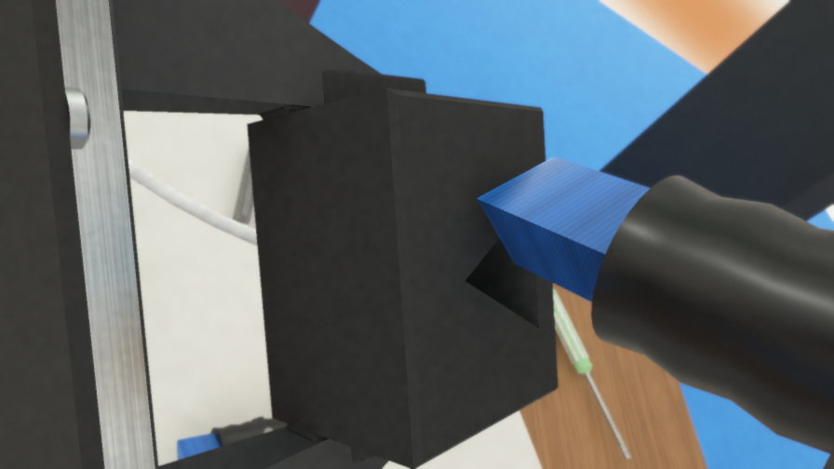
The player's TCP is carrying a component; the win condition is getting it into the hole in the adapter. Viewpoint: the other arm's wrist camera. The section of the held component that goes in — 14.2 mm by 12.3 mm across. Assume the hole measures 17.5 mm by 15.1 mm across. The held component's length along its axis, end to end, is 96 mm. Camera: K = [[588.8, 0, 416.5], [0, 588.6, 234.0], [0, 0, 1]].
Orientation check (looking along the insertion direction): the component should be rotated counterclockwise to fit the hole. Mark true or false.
True
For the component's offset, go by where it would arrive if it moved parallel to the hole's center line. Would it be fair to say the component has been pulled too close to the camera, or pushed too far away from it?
pulled
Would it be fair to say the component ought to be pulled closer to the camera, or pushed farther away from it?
pushed
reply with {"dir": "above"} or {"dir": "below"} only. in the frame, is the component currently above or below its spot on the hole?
{"dir": "above"}
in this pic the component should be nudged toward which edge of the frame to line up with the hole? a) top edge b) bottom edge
b
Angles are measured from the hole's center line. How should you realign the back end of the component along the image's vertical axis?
Tilt it up
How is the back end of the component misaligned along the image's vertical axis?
Tilted down
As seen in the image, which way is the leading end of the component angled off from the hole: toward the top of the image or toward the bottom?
top
